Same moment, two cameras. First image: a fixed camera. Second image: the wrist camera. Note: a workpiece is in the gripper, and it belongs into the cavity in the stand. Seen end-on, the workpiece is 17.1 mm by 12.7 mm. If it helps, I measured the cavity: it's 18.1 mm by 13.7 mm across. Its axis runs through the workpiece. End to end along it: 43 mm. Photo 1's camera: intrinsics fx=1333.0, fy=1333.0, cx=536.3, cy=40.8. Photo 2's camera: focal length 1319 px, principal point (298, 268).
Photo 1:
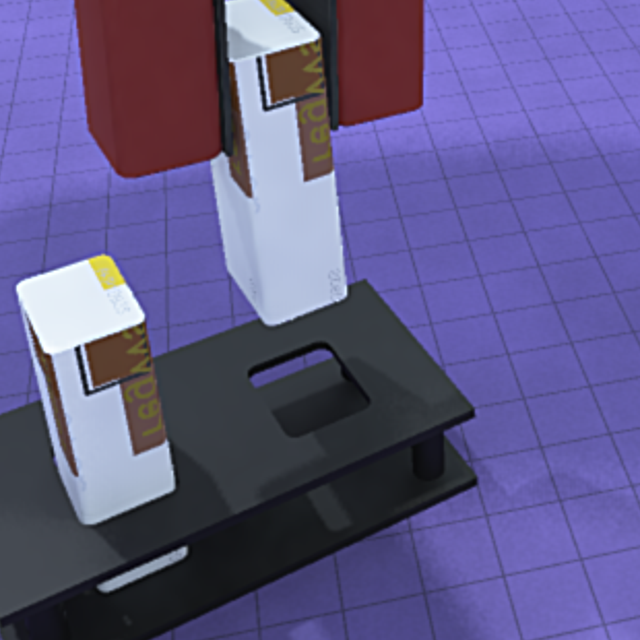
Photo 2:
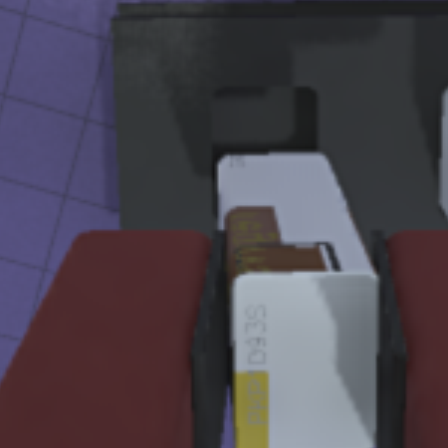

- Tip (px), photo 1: (286, 281)
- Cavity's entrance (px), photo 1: (308, 387)
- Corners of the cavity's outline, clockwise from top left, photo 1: (243, 369), (325, 338), (375, 405), (289, 441)
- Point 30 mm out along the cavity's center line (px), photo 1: (289, 224)
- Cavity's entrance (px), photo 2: (265, 156)
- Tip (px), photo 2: (273, 225)
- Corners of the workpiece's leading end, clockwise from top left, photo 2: (217, 155), (328, 152), (327, 292), (220, 295)
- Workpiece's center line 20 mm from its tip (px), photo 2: (286, 280)
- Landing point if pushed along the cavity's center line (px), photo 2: (266, 186)
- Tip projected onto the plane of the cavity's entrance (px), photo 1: (297, 372)
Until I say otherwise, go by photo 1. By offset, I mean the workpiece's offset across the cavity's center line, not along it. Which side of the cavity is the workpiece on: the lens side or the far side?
the far side
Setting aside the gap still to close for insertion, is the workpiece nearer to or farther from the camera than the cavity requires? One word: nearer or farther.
farther
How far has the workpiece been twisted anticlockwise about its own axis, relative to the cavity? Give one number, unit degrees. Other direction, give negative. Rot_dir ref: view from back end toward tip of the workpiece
0
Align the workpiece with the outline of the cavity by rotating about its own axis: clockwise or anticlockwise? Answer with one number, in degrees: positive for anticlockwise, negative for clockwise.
0
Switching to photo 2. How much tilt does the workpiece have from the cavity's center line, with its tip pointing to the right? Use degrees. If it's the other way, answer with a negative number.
-1
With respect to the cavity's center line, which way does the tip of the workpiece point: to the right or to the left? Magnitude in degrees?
1 deg left
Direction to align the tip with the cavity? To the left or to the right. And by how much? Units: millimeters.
0.1 mm left
